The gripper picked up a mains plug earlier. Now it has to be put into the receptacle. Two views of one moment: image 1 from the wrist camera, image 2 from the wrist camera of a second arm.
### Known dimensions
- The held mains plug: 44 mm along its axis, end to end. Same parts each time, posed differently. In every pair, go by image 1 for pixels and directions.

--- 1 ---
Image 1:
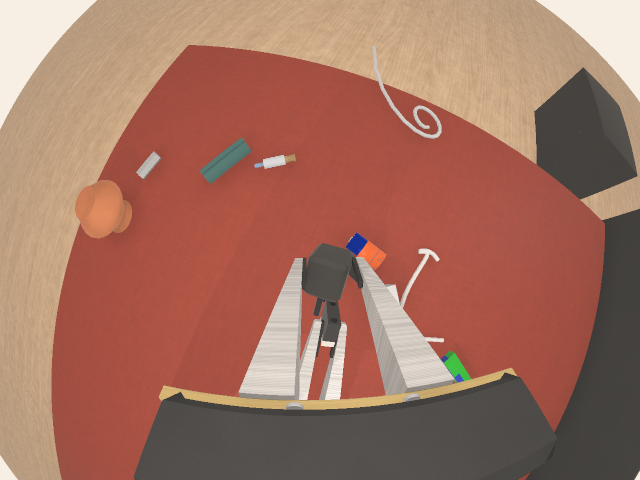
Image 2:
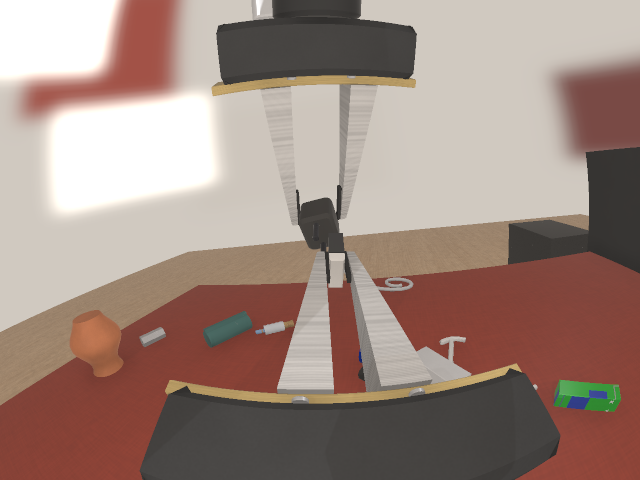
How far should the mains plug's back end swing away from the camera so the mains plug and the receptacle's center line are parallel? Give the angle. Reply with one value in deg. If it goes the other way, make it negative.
-3
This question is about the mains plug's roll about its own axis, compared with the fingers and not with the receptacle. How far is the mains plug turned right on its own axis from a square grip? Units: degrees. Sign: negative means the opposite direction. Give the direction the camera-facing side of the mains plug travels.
-16
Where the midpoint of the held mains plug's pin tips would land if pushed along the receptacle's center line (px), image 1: (319, 308)
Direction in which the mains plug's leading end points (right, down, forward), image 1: [-0.21, 0.92, 0.35]
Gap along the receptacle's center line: 0.7 mm

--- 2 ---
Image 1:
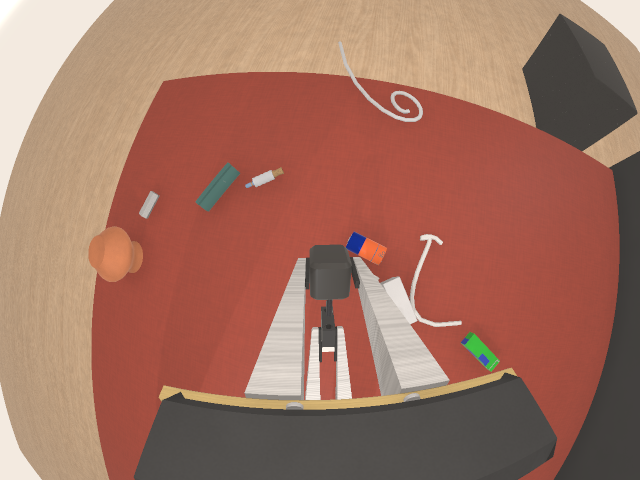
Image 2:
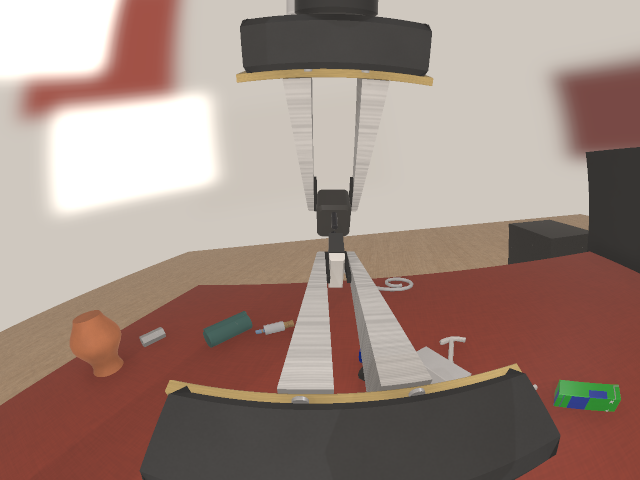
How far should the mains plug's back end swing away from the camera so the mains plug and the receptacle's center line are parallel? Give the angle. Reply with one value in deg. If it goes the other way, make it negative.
0
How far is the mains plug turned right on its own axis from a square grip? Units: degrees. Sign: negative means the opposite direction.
0
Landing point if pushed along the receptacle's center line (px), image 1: (327, 317)
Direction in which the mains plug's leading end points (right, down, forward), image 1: [-0.01, 0.91, 0.41]
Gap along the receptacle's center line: 11.0 mm

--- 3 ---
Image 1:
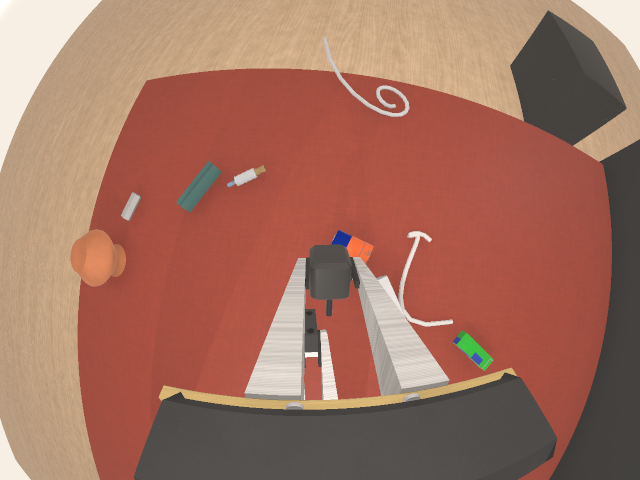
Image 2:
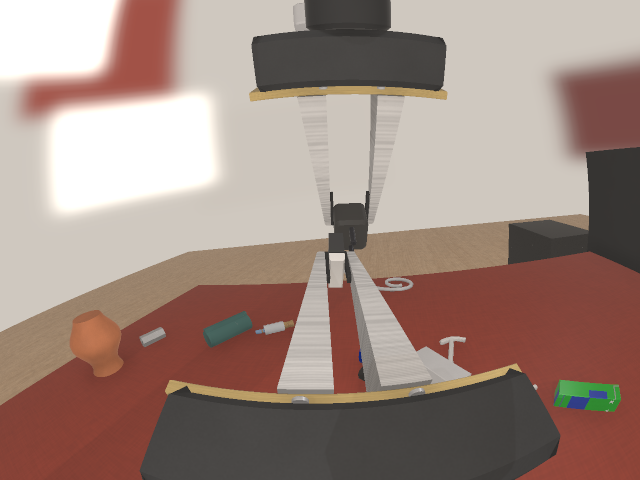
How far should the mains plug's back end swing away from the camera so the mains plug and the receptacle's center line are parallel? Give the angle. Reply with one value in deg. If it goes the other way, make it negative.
0
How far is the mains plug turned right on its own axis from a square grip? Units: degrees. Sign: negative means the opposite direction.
0
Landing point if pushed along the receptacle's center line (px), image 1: (328, 312)
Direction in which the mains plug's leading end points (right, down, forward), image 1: [-0.01, 0.91, 0.41]
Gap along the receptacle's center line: 5.0 mm

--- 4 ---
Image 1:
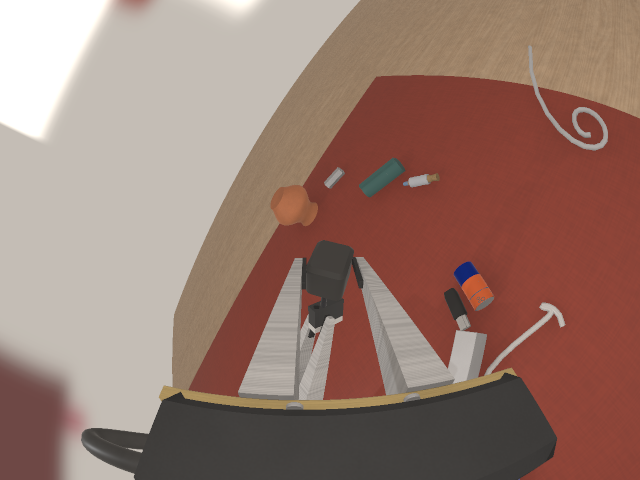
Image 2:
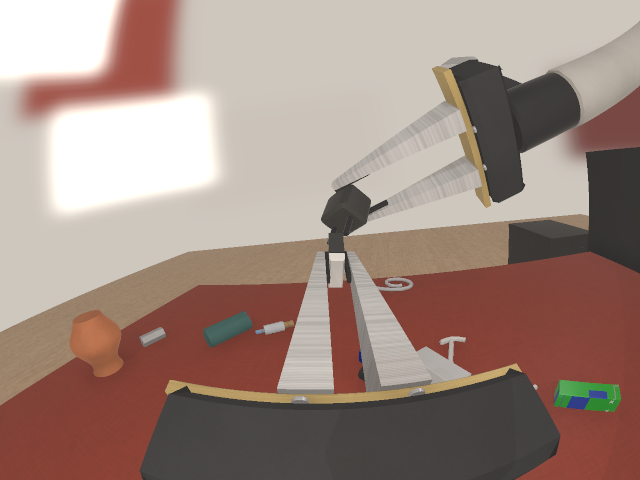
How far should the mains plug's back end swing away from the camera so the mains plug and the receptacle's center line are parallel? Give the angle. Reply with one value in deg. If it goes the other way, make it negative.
18
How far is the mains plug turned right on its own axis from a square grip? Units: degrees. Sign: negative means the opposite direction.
-19
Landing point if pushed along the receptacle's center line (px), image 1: (326, 304)
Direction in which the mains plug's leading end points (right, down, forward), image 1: [-0.04, 0.74, 0.67]
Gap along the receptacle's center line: 8.2 mm

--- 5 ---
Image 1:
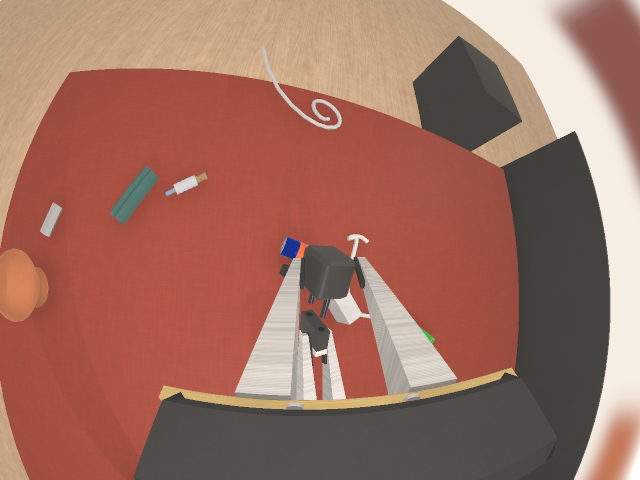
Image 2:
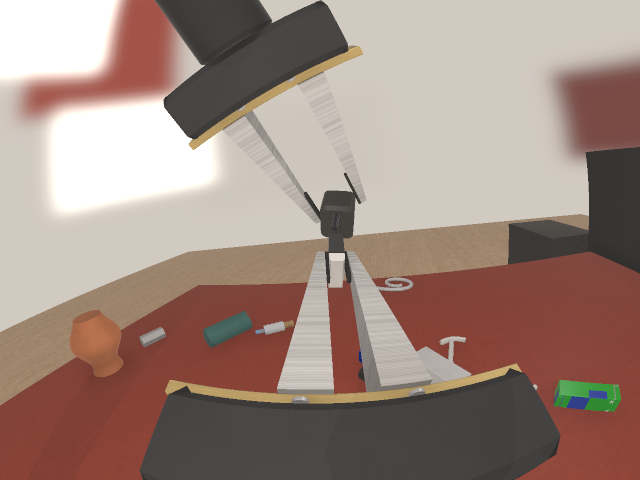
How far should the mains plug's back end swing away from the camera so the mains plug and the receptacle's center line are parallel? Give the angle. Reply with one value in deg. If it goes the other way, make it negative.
-5
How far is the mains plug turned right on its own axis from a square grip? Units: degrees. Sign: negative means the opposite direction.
26
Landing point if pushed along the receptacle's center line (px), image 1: (314, 320)
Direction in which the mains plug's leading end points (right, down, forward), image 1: [-0.22, 0.94, 0.26]
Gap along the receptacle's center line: 10.2 mm
